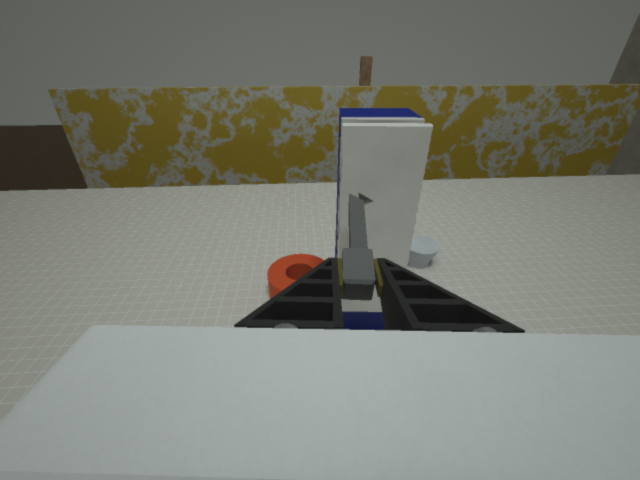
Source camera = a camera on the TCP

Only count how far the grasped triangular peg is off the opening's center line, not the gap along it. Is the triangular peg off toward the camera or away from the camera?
toward the camera

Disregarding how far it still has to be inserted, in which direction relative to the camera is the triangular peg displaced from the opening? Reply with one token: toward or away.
toward

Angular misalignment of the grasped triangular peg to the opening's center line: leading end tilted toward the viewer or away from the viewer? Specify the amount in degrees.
toward, 11°

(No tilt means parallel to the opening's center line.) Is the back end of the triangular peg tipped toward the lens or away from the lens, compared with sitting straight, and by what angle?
Away from the lens, 11°

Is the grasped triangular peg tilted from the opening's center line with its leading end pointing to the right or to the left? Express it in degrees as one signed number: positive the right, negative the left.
+4

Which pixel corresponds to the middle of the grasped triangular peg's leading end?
(353, 200)

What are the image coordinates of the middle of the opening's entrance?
(363, 200)

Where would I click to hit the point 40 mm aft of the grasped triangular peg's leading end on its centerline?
(356, 269)

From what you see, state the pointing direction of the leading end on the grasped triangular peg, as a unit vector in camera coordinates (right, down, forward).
[0.06, -0.68, 0.73]

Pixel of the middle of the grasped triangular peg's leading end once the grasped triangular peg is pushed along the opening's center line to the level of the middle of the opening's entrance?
(353, 195)

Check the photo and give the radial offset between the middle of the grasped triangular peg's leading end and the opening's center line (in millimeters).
5 mm

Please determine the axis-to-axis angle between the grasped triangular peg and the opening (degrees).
11°
